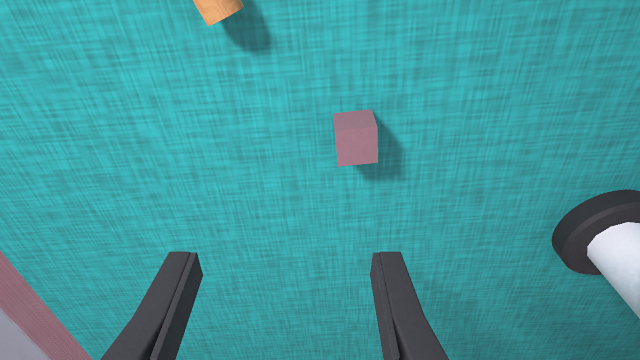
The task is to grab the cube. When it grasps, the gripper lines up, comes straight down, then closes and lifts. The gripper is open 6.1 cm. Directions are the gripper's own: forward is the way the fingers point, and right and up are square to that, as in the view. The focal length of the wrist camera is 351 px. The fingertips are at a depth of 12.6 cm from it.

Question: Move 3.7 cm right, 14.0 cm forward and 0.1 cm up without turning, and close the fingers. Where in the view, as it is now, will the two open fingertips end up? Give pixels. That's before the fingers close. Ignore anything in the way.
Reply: (309, 105) and (398, 106)

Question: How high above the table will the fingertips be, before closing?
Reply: 1.5 cm

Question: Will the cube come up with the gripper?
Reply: No
